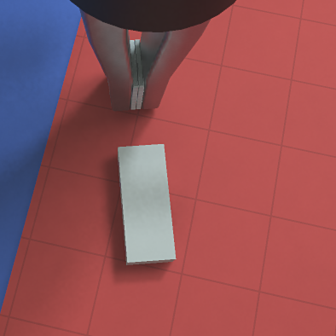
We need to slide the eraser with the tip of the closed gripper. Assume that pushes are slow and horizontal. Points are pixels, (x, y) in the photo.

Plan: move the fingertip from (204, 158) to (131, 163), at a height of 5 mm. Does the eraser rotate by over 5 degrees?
Yes
